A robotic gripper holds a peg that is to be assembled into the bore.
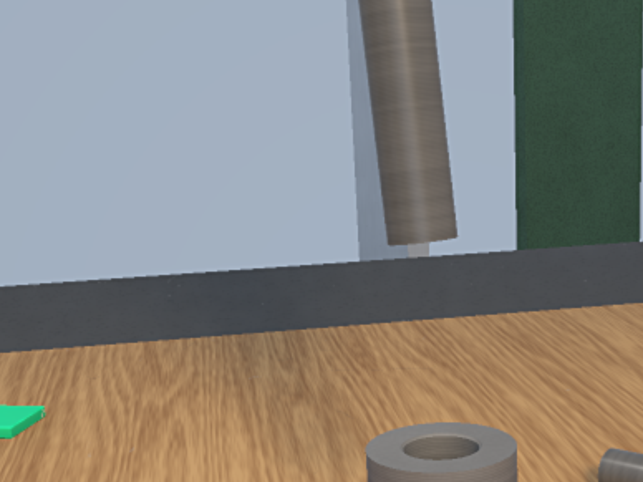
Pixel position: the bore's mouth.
(441, 446)
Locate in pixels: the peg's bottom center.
(422, 240)
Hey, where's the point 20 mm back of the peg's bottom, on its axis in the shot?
(410, 134)
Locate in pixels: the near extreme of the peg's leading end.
(422, 243)
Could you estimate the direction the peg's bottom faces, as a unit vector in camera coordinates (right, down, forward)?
[0.11, 0.98, 0.18]
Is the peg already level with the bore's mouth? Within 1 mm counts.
no
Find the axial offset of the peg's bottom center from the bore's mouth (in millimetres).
35.1 mm
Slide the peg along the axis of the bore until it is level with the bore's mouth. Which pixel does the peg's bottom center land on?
(429, 417)
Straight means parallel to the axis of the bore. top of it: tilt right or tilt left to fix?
right
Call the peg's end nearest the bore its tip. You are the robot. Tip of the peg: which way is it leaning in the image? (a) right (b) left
a
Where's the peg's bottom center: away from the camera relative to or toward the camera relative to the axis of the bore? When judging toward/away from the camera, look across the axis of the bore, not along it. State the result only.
away
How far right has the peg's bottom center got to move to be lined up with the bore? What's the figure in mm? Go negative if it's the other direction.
2.1
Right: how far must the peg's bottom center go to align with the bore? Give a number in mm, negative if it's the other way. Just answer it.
2.1
